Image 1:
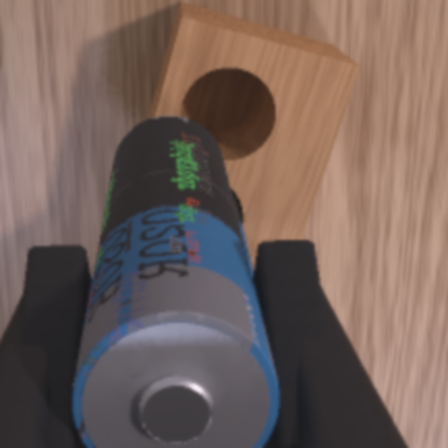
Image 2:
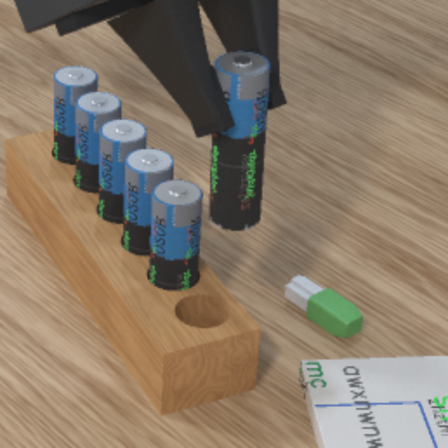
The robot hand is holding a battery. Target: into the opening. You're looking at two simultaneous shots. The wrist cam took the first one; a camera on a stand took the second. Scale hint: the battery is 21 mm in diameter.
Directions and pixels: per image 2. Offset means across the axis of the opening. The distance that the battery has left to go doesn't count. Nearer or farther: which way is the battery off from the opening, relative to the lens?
Farther

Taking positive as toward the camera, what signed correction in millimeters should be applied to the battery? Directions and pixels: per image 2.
+10.1 mm

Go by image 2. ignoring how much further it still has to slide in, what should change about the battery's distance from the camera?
make it closer

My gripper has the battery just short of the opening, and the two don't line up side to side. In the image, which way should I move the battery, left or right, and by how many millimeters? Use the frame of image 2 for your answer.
Left, 10.5 mm

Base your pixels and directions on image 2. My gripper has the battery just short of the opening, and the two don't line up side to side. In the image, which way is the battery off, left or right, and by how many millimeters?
Right, 10.5 mm

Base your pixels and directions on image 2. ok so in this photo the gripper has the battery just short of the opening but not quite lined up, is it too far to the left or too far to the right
too far to the right
